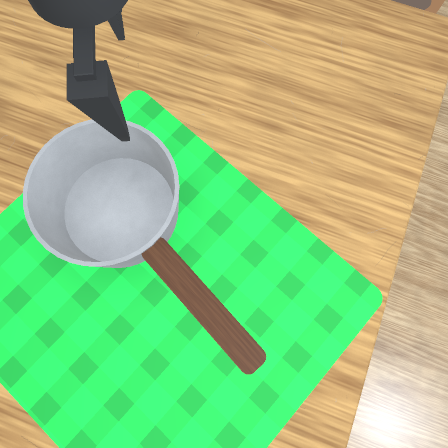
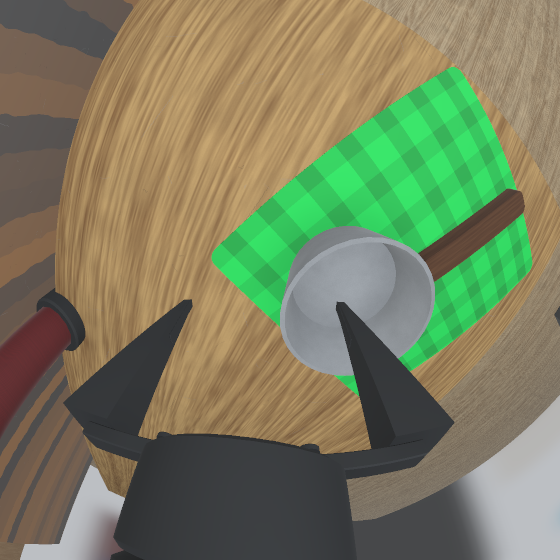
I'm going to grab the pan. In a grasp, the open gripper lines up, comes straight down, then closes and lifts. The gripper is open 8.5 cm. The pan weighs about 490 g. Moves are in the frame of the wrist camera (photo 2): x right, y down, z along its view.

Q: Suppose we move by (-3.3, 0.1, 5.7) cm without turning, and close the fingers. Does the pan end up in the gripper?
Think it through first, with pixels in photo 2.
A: Open fingertips: (178, 297) and (279, 299)
Their height above the table: 3.7 cm
Way in: a finger hits the pan at (279, 313).
Answer: No.
